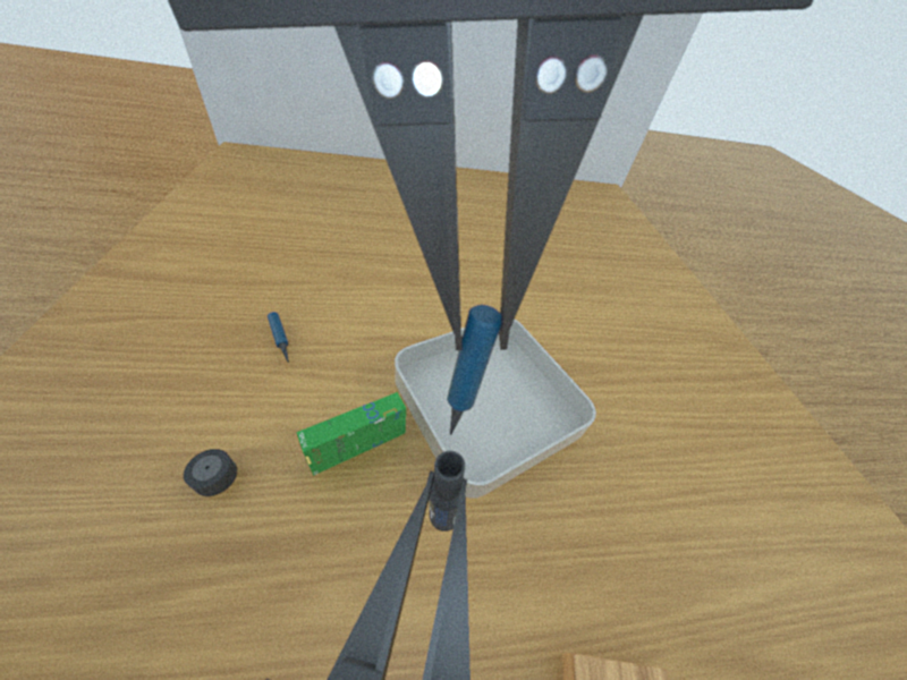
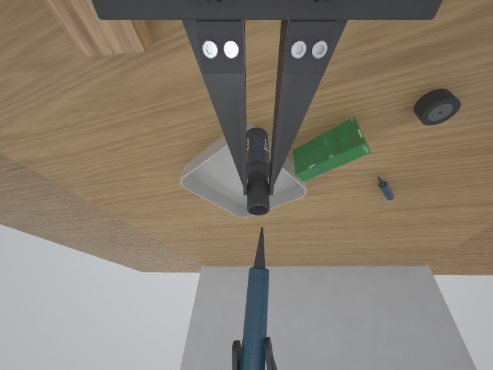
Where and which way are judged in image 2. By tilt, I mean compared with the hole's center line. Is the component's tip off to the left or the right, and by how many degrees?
The right, 6°

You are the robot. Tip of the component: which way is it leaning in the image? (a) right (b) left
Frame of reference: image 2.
a

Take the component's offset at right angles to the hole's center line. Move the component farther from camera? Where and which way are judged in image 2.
No

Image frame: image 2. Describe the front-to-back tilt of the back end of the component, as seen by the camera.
Leaning away from the camera

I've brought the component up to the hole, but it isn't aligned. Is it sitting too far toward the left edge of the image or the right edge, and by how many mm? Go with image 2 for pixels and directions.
The right edge, 2.2 mm

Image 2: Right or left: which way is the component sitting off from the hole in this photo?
right
